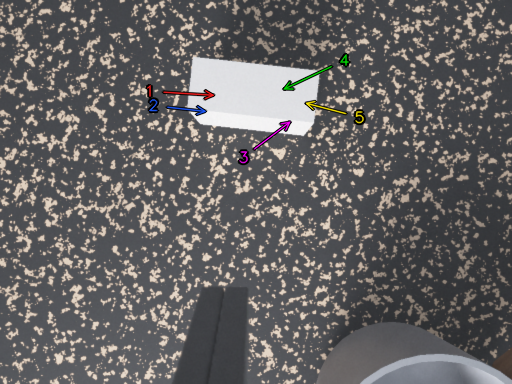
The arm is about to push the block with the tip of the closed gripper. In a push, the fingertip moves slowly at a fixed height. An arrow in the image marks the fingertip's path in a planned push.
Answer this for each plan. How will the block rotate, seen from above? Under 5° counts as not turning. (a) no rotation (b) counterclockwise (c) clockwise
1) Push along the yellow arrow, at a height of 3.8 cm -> a
